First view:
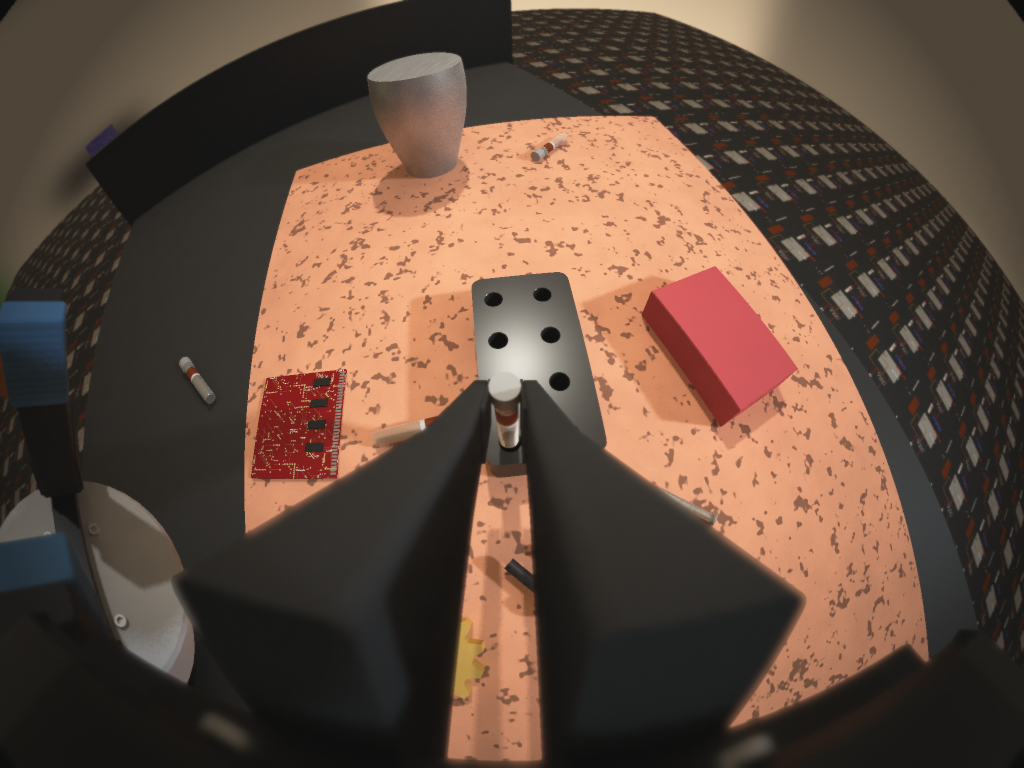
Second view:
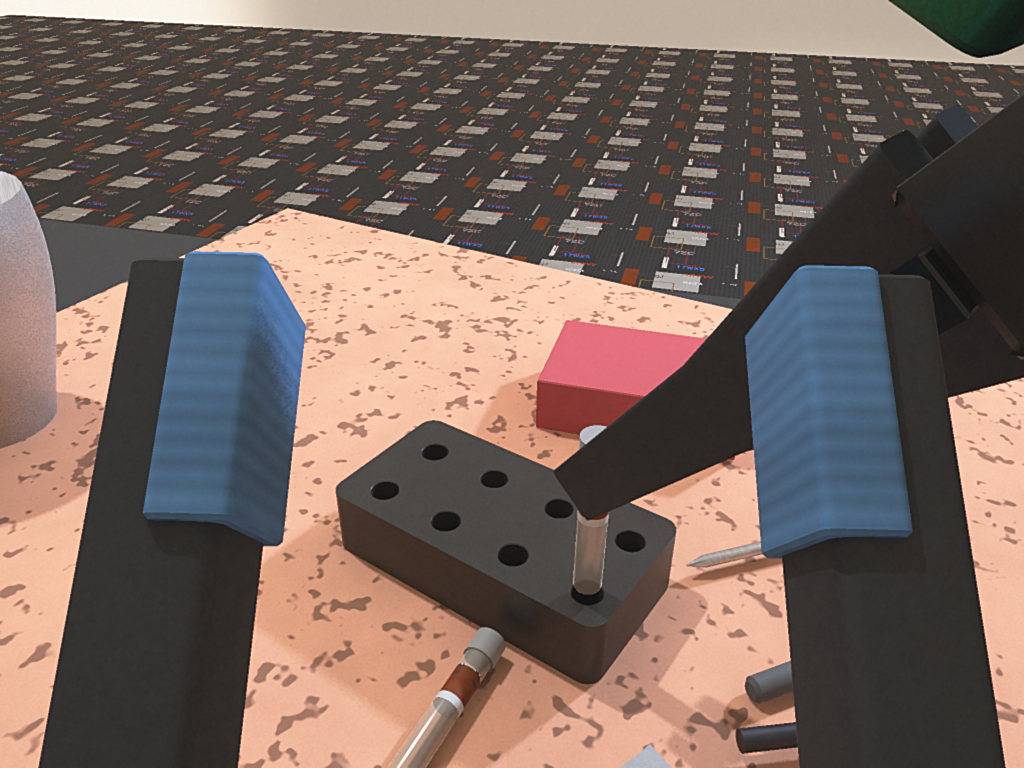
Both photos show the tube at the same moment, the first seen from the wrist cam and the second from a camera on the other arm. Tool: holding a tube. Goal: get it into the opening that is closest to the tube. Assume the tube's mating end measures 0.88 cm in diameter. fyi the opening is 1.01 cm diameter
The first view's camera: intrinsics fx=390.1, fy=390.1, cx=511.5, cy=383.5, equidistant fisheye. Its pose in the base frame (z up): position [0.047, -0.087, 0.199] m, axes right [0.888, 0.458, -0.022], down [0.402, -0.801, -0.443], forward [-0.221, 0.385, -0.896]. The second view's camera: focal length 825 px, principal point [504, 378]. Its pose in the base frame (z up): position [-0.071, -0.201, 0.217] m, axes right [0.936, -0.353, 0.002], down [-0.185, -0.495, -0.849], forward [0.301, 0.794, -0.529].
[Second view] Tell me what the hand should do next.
It's lined up and straight, so slide it straight in.
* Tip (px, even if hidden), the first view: [509, 439]
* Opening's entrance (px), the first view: [510, 441]
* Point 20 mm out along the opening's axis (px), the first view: [508, 427]
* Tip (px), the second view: [587, 585]
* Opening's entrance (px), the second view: [587, 592]
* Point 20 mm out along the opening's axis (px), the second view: [591, 544]
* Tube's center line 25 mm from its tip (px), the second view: [592, 523]
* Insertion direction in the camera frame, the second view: [0.00, 0.85, 0.53]
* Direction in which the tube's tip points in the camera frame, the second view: [-0.01, 0.85, 0.53]
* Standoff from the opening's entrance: 3.4 mm
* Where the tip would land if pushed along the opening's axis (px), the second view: [586, 592]
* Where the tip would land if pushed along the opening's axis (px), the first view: [509, 441]
